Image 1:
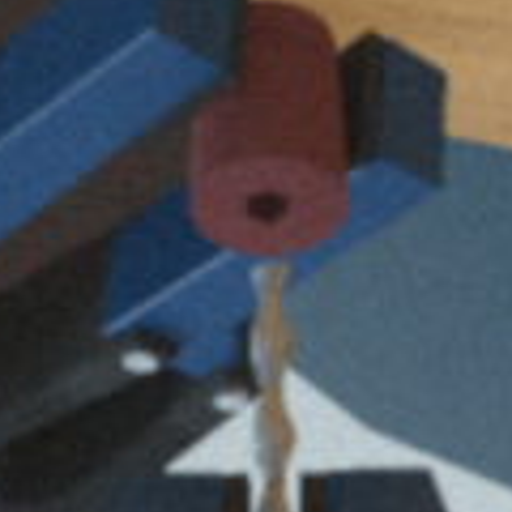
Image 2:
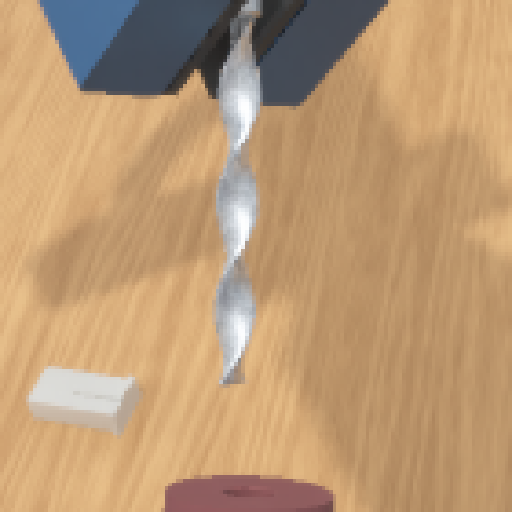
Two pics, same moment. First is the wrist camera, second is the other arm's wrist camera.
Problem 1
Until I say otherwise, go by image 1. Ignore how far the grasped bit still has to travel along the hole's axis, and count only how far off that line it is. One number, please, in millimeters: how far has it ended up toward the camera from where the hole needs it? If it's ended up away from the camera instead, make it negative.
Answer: +3.1 mm

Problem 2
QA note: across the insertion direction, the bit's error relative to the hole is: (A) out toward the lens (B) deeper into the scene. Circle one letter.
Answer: A

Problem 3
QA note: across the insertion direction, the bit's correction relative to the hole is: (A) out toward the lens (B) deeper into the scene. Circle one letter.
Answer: B
